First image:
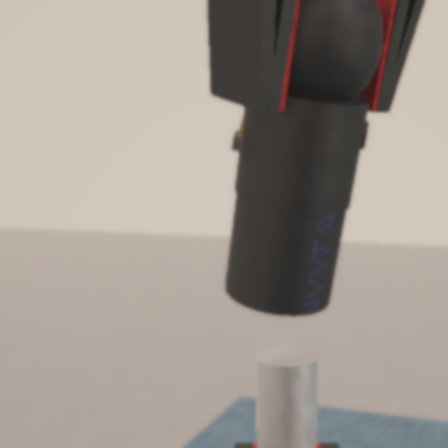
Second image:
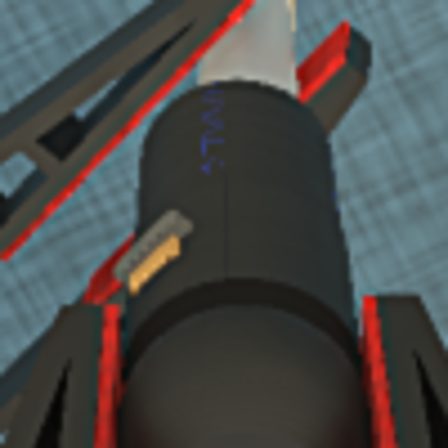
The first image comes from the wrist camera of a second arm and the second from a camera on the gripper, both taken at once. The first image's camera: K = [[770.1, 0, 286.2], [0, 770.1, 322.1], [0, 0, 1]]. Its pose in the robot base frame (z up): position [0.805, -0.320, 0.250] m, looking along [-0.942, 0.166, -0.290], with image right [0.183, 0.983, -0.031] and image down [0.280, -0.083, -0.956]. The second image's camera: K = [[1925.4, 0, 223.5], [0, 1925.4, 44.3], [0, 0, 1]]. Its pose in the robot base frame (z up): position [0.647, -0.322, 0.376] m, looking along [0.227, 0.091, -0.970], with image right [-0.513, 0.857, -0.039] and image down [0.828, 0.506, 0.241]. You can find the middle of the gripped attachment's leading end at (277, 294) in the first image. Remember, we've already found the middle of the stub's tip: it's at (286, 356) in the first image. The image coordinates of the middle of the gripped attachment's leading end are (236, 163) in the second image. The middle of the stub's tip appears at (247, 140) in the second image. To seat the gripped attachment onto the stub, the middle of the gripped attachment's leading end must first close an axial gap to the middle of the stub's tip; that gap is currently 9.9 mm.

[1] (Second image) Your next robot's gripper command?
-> Swing the gripped attachment's back end 11 degrees towards the camera, pivoting on its leading end. Shift the gripped attachment 0.10 cm right and 0.11 cm away from the camera. Then guide it straight on.
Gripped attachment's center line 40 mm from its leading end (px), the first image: (319, 18)
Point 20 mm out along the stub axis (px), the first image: (286, 230)
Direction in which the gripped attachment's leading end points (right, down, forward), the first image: [-0.15, 0.90, 0.41]
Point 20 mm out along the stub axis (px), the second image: (247, 216)
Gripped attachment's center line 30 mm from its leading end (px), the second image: (242, 375)
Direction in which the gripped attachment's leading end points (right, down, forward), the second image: [-0.01, -0.44, 0.90]
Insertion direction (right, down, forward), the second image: [0.01, -0.26, 0.97]
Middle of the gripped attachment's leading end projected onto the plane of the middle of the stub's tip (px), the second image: (236, 128)
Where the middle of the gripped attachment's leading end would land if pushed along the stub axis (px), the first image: (277, 356)
